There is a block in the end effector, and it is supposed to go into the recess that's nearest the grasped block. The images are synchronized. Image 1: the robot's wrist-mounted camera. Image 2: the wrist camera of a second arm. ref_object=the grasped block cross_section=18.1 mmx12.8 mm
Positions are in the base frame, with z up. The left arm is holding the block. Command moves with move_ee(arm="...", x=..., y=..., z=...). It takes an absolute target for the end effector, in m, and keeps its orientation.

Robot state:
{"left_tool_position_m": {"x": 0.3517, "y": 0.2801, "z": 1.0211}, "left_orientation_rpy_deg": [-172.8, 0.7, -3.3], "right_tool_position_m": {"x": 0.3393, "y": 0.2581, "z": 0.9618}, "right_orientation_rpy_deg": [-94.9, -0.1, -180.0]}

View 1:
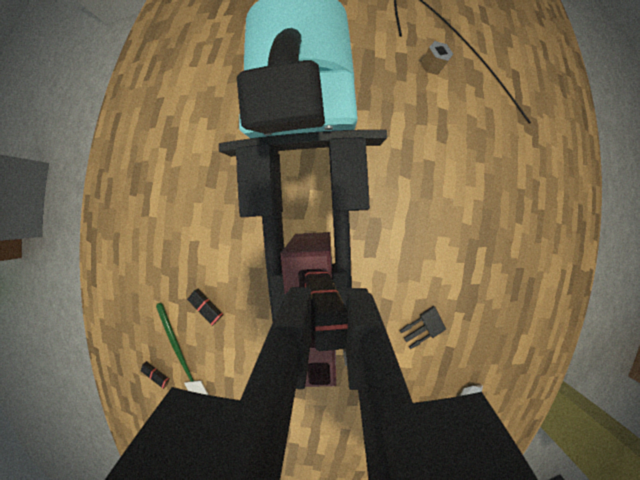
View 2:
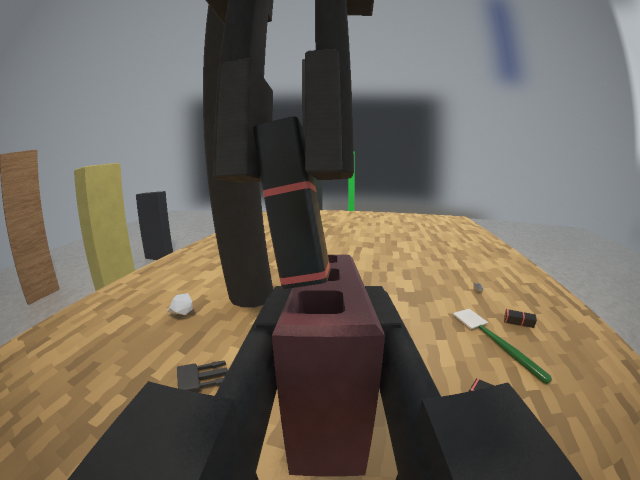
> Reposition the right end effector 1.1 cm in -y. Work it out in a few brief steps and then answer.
Now at {"x": 0.3393, "y": 0.2581, "z": 0.9618}
Move by {"x": 0.0000, "y": -0.0110, "z": 0.0000}
x: 0.3393 + 0.0000 = 0.3393
y: 0.2581 - 0.0110 = 0.2471
z: 0.9618 + 0.0000 = 0.9618
=> move_ee(arm="right", x=0.3393, y=0.2471, z=0.9618)
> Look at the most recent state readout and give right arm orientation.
[-94.9, -0.1, -180.0]
